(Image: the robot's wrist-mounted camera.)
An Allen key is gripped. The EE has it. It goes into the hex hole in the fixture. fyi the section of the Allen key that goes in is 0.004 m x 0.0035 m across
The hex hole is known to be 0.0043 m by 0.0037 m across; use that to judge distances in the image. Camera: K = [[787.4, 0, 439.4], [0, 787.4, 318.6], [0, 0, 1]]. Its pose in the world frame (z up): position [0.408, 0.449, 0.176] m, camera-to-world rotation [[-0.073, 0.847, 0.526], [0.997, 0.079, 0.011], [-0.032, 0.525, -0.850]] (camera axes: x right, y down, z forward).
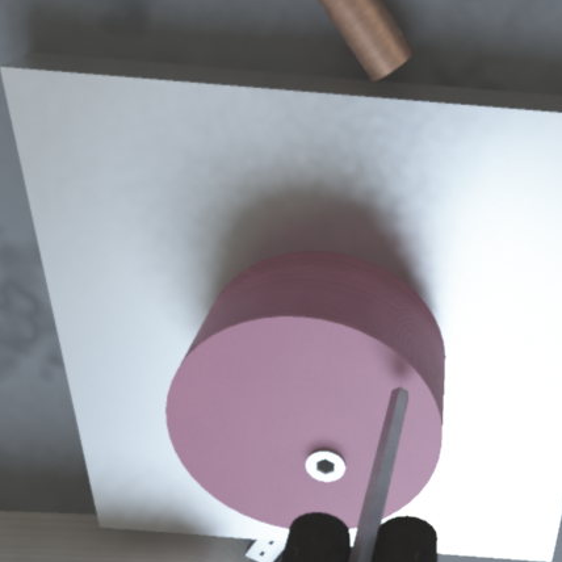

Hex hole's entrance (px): (325, 466)
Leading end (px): (400, 393)
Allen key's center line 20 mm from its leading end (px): (386, 454)
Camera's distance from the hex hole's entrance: 18.2 cm
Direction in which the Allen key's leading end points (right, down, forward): [0.09, -0.48, 0.87]
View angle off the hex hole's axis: 43.4 deg
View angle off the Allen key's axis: 35.1 deg
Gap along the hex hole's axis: 1.7 mm
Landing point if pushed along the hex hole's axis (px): (401, 389)
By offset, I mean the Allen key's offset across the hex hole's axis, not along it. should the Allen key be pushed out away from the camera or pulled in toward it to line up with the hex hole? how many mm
pushed out away from the camera, 25.1 mm
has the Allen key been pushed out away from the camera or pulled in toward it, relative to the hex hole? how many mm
pulled in toward the camera, 25.1 mm
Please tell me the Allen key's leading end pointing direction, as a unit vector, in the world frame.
[0.05, 0.06, -1.00]
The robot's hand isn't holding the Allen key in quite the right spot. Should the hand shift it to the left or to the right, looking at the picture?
It should shift it to the left.
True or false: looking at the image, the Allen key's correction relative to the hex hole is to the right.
False
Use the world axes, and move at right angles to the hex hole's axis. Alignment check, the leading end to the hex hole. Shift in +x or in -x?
+x
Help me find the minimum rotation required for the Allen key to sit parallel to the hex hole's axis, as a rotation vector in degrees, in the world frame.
[-3, 3, 0]
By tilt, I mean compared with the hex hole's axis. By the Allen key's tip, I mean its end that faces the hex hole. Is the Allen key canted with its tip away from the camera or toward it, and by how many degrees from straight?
Tip away from the camera, 2.2°
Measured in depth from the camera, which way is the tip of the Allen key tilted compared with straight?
Away from the camera
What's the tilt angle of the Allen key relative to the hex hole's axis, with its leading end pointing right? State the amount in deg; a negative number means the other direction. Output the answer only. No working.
+3.8
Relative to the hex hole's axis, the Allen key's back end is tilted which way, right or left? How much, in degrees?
3.8 deg left
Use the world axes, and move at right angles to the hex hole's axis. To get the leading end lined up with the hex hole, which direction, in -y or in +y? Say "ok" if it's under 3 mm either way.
-y
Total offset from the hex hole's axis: 28.3 mm
